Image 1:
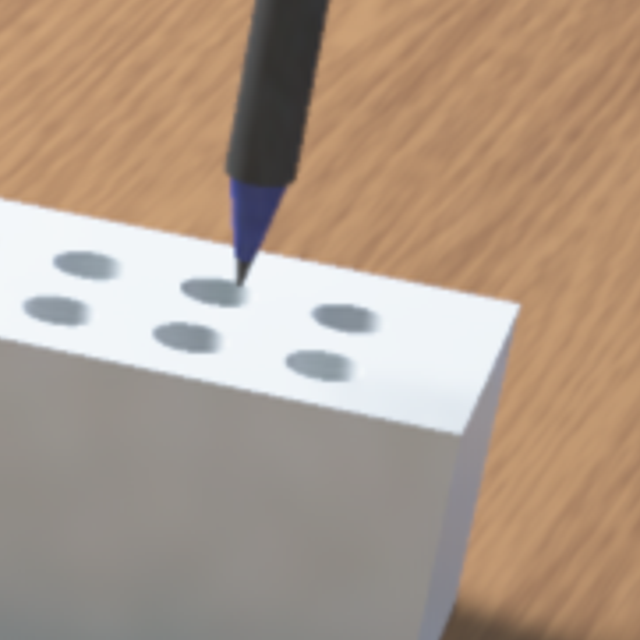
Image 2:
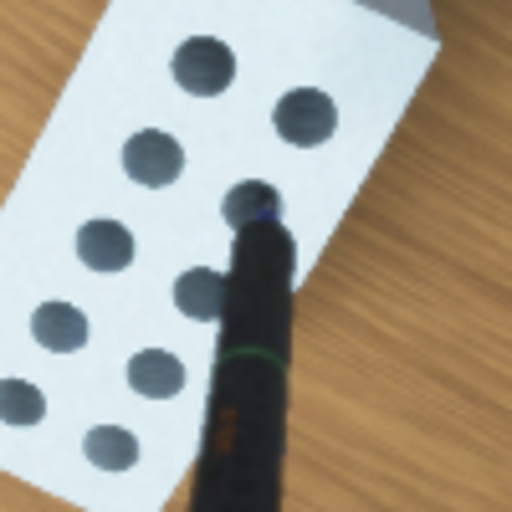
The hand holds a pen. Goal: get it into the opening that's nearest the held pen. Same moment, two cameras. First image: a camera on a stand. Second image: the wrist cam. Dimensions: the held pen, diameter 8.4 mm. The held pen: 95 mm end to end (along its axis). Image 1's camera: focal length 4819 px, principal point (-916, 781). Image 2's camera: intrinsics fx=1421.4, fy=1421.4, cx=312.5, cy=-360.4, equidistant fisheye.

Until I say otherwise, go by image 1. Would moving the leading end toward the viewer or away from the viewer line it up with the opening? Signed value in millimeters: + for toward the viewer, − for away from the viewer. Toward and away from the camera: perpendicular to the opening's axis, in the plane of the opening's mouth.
-1.1
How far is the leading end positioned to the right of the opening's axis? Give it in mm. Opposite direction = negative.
4.6
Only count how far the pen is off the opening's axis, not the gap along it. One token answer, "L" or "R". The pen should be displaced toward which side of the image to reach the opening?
L
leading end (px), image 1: (239, 285)
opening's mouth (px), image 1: (190, 338)
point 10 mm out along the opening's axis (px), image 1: (204, 261)
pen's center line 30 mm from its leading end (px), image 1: (283, 46)
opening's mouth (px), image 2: (253, 208)
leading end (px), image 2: (268, 205)
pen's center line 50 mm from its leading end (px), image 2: (248, 385)
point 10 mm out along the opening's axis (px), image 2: (249, 236)
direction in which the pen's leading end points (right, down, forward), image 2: [0.01, 0.00, 1.00]
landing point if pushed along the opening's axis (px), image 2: (271, 184)
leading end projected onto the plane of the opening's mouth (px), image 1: (228, 347)
